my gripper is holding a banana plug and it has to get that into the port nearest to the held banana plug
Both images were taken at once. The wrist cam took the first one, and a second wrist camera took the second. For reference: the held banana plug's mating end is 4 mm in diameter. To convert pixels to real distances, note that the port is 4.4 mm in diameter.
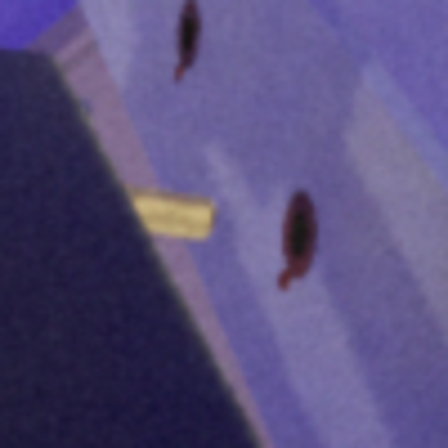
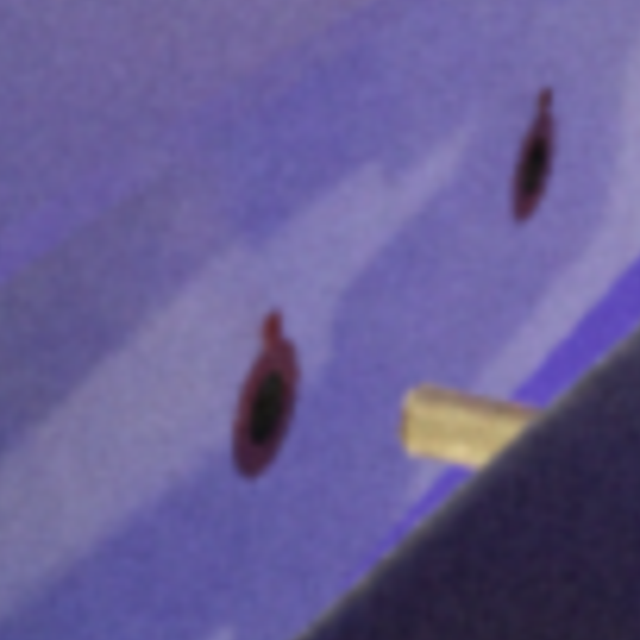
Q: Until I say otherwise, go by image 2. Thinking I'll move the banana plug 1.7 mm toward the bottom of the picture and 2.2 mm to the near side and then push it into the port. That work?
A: Not yet. Swing the banana plug's back end 4 degrees toward the bottom of the picture and 10 degrees to the near side, pivoting on its leading end. Then make that move, and slide it straight in.
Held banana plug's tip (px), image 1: (212, 220)
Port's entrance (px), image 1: (299, 234)
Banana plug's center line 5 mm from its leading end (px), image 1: (158, 211)
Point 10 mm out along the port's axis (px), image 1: (193, 233)
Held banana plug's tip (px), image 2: (405, 416)
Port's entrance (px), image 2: (266, 408)
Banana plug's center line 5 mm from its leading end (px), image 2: (491, 434)
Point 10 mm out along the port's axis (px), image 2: (426, 455)
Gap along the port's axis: 7.5 mm
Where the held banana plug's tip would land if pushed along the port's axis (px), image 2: (288, 382)
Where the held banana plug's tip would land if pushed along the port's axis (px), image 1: (289, 221)
